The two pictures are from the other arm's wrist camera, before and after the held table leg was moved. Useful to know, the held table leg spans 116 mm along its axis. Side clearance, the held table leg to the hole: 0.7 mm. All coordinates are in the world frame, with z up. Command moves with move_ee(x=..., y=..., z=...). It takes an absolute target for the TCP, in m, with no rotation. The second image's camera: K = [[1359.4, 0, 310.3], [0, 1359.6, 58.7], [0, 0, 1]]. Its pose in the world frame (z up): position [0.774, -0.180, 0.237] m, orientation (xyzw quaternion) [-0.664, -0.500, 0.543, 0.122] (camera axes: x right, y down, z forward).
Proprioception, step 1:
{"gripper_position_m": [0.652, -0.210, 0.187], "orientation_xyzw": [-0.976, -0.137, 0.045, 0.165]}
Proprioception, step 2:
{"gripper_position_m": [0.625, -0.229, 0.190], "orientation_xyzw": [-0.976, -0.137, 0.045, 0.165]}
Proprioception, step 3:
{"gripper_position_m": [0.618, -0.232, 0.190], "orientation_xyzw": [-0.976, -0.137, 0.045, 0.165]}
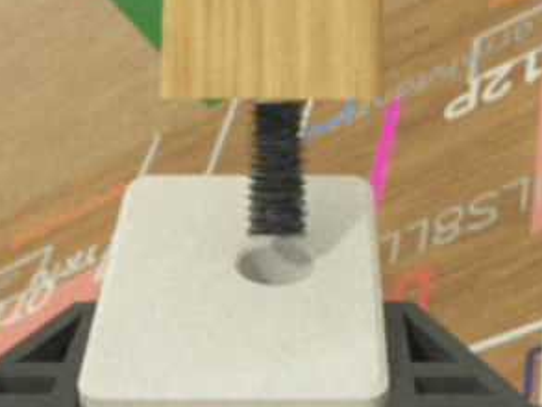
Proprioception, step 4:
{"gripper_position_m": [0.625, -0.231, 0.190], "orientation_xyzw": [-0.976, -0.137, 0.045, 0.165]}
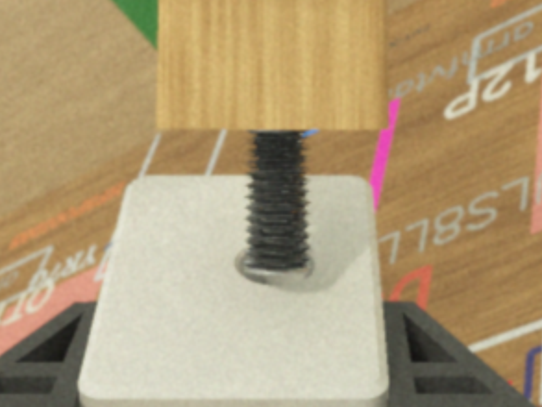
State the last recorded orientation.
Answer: [-0.976, -0.137, 0.045, 0.165]

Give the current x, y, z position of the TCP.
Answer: [0.625, -0.231, 0.190]
